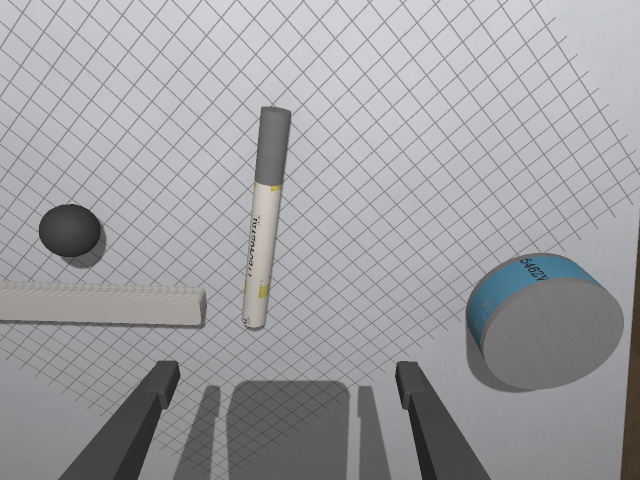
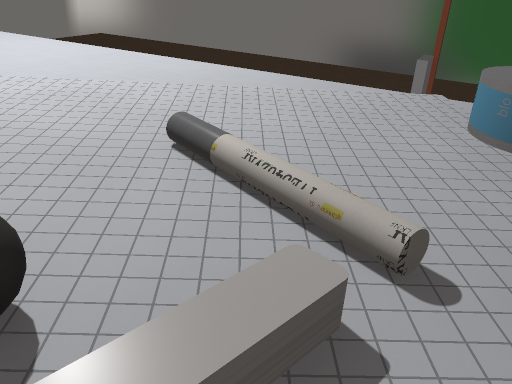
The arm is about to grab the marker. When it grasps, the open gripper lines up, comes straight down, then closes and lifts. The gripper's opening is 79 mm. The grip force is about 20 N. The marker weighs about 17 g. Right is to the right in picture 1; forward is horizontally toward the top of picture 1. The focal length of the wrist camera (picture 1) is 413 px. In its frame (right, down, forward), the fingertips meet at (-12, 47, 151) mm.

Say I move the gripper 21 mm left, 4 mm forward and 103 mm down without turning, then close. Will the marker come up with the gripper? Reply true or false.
false

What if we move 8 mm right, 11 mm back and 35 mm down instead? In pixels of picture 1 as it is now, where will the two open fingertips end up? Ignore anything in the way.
(223, 330) and (397, 331)

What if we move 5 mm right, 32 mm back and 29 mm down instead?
(219, 375) and (389, 375)
